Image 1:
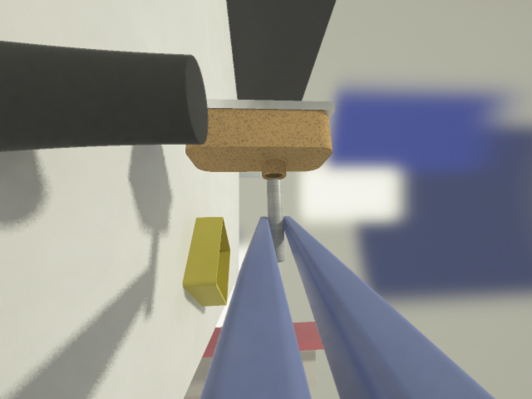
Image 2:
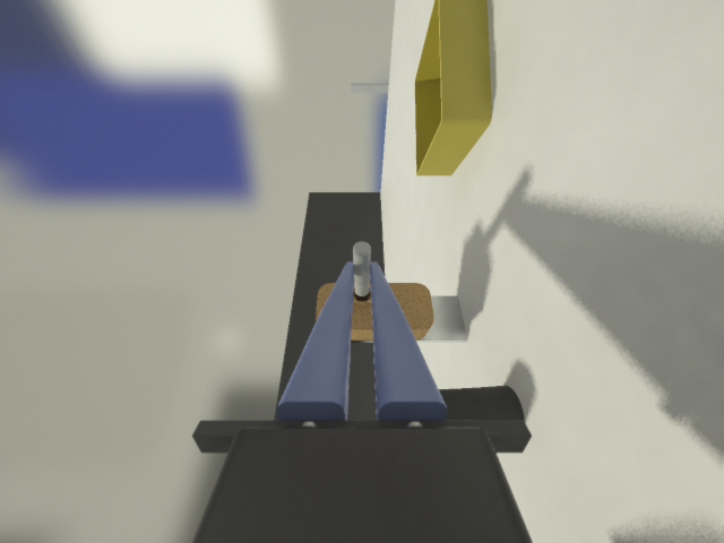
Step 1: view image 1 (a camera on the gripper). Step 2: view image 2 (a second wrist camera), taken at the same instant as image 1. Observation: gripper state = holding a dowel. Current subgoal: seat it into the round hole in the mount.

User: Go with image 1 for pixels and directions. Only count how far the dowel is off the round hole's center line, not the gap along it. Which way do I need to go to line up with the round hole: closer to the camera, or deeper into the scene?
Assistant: Closer to the camera.

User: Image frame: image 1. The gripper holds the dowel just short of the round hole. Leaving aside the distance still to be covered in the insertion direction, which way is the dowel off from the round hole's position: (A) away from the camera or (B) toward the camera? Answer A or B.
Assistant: A
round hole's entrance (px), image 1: x=274, y=176
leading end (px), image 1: x=274, y=179
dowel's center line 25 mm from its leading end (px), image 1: x=275, y=211
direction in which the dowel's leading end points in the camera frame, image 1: [-0.03, -0.98, 0.22]
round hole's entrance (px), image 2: x=362, y=293
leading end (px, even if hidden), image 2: x=362, y=290
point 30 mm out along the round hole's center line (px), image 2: x=362, y=276
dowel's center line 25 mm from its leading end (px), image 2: x=362, y=275
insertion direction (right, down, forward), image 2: [0.00, 0.53, 0.85]
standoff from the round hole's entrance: 1.7 mm
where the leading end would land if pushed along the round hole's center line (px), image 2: x=362, y=291
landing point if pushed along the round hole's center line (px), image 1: x=273, y=177
